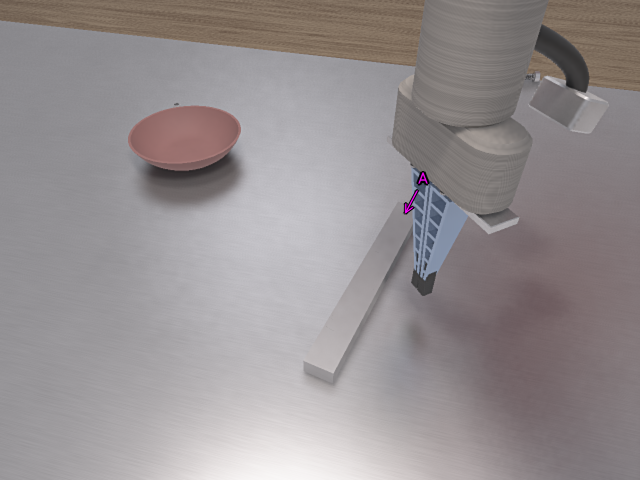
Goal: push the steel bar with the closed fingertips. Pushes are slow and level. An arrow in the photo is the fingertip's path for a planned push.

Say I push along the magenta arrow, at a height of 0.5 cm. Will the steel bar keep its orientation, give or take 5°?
Yes
